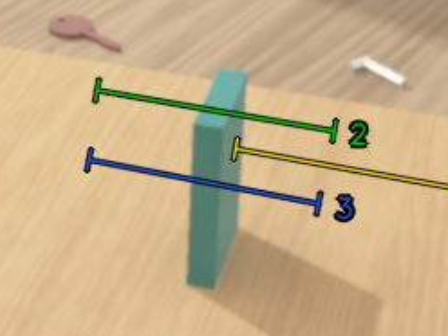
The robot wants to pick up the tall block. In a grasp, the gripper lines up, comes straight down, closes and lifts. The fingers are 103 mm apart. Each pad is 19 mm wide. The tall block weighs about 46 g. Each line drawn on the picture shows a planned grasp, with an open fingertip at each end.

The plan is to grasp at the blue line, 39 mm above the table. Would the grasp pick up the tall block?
Yes
